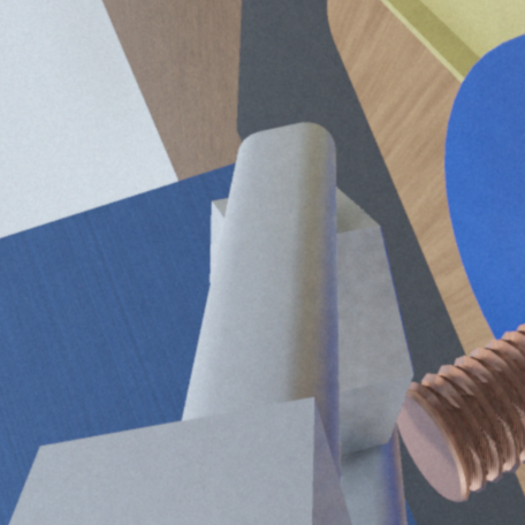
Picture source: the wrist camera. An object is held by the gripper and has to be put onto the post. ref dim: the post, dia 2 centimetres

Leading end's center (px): (360, 310)
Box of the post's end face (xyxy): [394, 395, 460, 500]
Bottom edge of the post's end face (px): (454, 500)
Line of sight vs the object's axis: 73 degrees
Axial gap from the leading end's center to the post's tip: 5.4 mm
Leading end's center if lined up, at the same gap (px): (397, 463)
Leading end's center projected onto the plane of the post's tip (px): (393, 293)
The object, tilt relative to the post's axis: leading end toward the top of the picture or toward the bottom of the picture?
Down
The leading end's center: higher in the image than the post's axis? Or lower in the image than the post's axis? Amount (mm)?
22.0 mm higher
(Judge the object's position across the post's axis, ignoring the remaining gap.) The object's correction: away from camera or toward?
Away from the camera.
